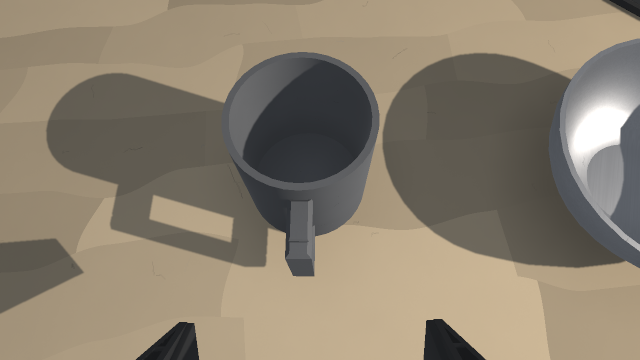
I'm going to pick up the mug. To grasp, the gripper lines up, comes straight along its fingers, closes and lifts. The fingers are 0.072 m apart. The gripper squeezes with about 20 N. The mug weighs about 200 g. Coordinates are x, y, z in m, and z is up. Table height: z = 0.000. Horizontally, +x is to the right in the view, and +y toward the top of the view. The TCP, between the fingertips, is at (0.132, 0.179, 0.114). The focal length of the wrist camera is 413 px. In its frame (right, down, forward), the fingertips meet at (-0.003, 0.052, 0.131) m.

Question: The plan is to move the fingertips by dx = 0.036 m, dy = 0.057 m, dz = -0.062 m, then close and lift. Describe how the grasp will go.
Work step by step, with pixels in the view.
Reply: Open fingertips: (316, 224) and (458, 221)
Their height above the table: 0.052 m
Way in: a finger hits the mug at (307, 253).
Answer: A finger hits the mug on the way in.
